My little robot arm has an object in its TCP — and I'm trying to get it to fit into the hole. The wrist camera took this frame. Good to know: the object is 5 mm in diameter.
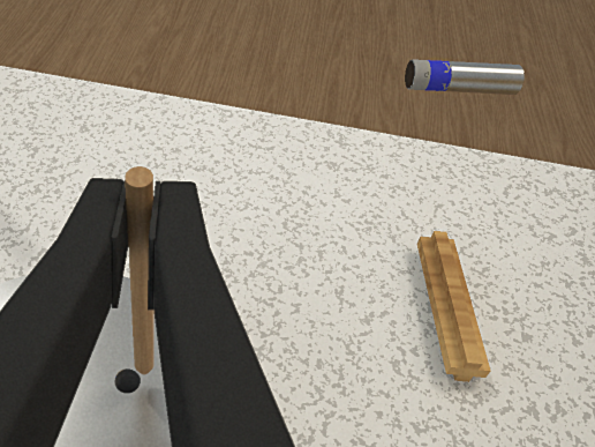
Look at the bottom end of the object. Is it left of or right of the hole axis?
right
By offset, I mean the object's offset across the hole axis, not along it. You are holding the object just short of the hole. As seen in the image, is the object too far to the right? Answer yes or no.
Yes
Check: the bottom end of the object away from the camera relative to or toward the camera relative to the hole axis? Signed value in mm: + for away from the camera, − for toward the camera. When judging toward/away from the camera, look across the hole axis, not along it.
-0.5
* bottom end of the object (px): (144, 369)
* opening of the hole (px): (127, 380)
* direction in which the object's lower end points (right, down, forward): [0.00, 0.71, 0.70]
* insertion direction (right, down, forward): [0.00, 0.71, 0.70]
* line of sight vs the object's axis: 26 degrees
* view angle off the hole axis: 26 degrees
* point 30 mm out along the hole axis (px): (123, 321)
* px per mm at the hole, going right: 3.8
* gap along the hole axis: 6.5 mm
